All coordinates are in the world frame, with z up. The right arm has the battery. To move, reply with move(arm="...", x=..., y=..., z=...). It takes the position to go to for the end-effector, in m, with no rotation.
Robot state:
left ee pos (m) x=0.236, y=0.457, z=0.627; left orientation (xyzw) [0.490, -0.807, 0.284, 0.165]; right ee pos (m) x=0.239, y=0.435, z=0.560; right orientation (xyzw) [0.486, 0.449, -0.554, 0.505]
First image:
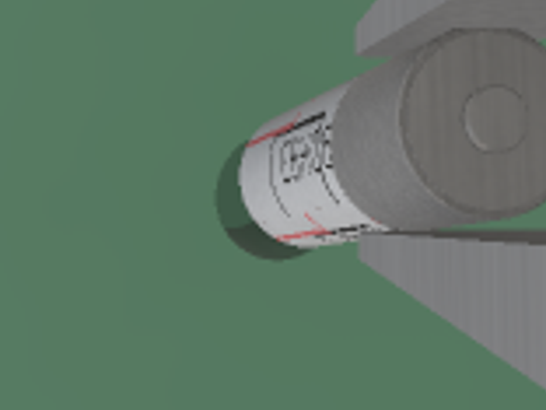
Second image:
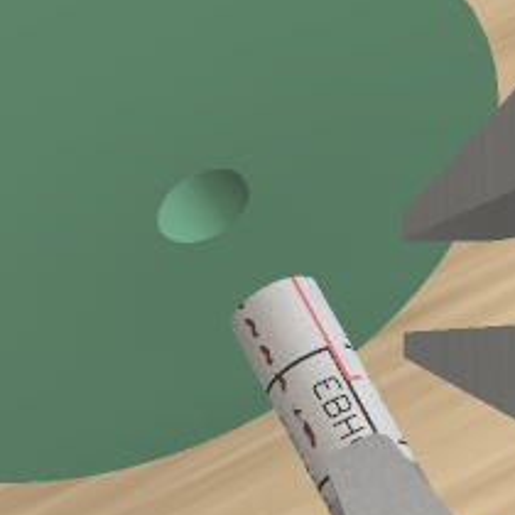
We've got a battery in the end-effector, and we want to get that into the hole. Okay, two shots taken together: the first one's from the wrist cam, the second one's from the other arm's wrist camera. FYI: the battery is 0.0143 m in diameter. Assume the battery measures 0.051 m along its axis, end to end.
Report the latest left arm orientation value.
[0.490, -0.807, 0.284, 0.165]
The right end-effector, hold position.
move(arm="right", x=0.239, y=0.435, z=0.560)
